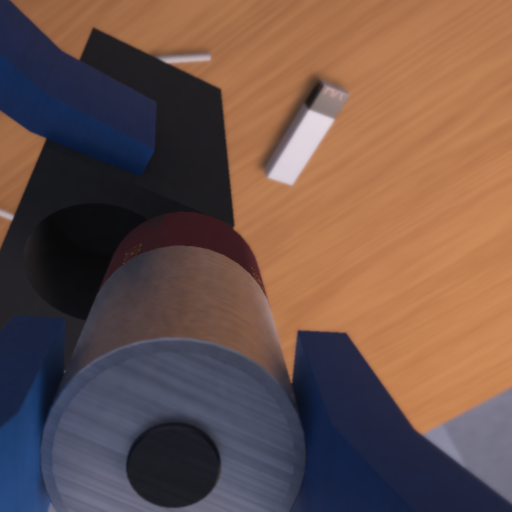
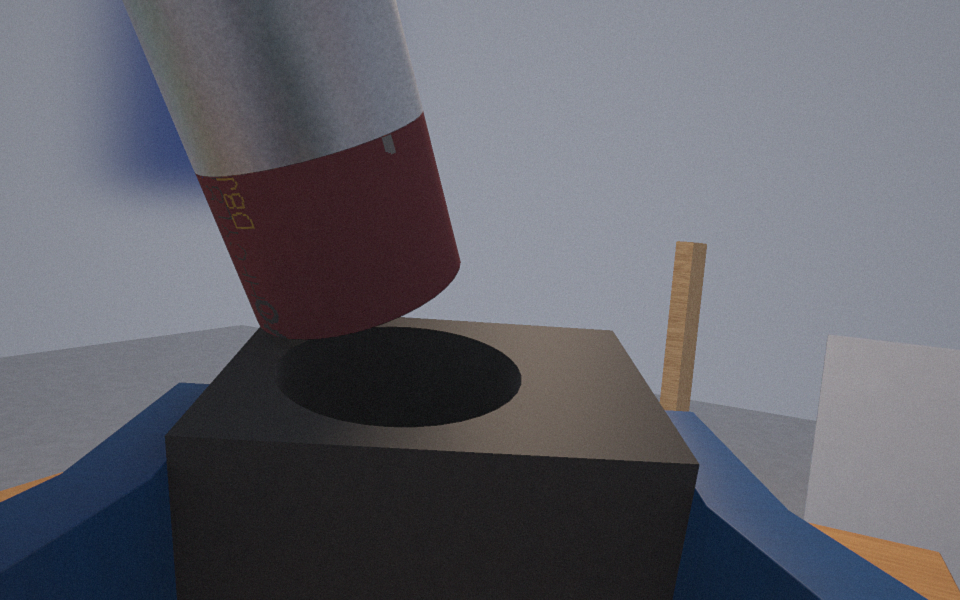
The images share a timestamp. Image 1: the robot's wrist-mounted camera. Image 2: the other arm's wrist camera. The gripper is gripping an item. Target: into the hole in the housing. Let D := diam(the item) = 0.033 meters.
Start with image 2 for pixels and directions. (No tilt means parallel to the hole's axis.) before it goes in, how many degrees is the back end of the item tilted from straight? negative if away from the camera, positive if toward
+7°

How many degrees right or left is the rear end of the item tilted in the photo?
18° left.

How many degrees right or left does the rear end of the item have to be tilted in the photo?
18° right.

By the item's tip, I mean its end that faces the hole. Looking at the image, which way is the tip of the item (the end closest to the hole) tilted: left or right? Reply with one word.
right

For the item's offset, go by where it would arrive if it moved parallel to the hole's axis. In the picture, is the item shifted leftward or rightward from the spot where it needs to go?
It's shifted leftward.

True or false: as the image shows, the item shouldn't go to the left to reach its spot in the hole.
True

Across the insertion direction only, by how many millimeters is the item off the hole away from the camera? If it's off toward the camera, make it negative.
+17.6 mm

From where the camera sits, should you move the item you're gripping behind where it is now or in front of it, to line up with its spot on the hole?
In front

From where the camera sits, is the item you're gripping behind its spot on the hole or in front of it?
Behind
